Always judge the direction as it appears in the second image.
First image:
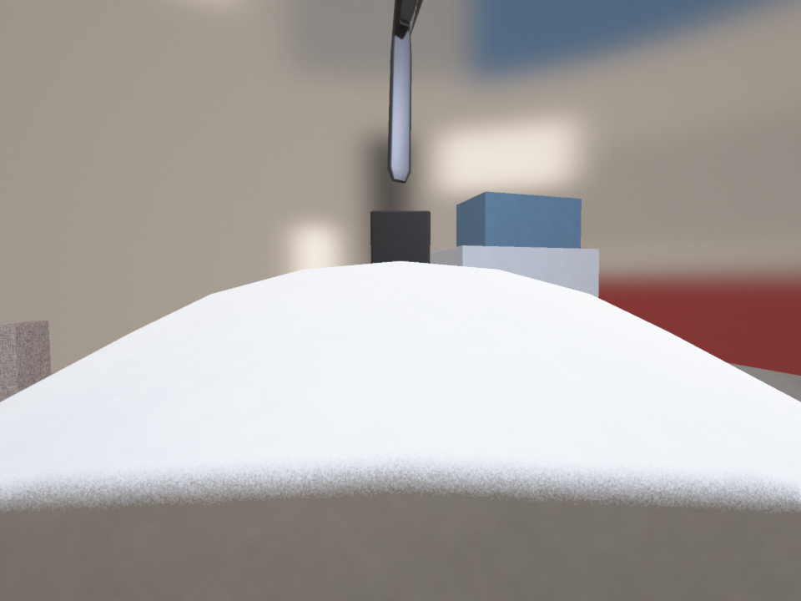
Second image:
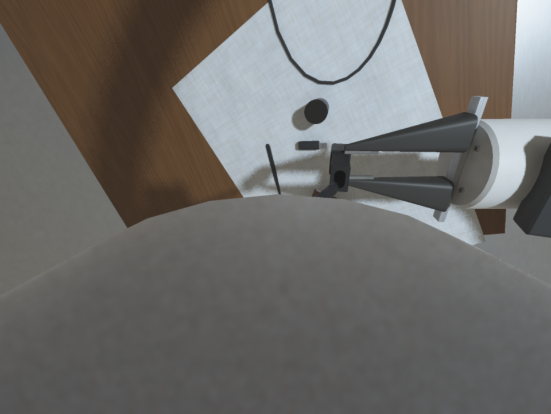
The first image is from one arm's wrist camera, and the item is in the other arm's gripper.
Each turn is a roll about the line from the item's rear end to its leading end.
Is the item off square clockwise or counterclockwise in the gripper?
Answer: counterclockwise
